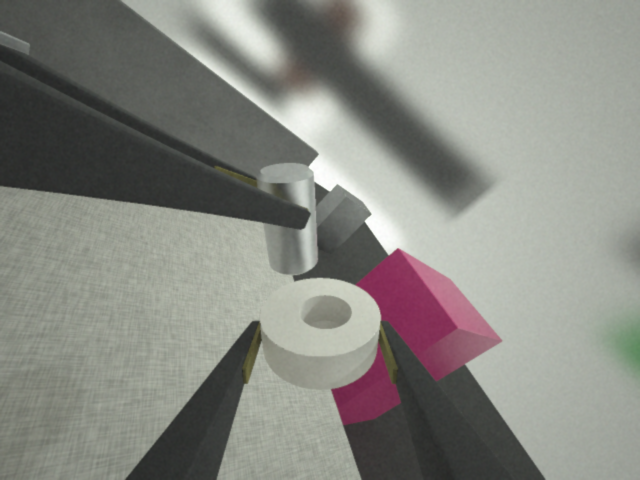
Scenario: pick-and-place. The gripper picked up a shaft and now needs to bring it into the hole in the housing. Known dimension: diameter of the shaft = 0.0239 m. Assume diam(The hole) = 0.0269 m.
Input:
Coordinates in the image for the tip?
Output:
(293, 263)
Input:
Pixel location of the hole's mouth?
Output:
(325, 310)
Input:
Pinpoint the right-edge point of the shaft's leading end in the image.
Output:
(313, 262)
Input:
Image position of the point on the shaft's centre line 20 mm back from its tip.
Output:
(290, 227)
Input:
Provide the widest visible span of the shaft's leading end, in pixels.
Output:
40
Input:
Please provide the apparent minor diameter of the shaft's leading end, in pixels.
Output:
23
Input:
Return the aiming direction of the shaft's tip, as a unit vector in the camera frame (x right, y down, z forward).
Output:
[0.03, 0.87, 0.50]
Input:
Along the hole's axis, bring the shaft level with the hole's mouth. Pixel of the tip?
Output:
(295, 302)
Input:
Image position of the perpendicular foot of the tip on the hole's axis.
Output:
(325, 269)
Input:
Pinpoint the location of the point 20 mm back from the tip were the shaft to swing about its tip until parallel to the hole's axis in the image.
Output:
(292, 225)
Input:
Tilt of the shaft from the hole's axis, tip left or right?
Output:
Right
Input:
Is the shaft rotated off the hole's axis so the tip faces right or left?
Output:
Right
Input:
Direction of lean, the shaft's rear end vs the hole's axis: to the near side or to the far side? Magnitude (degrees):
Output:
6 degrees to the near side
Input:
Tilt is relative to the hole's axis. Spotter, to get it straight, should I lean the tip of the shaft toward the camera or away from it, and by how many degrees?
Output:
Toward the camera, 6°
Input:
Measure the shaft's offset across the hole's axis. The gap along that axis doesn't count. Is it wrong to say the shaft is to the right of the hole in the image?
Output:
Yes
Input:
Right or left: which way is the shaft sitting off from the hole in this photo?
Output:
left
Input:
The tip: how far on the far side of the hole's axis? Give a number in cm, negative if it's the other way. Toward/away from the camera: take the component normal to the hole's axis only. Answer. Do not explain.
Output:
0.7
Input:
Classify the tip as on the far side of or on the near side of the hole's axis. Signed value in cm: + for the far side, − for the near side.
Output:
0.7
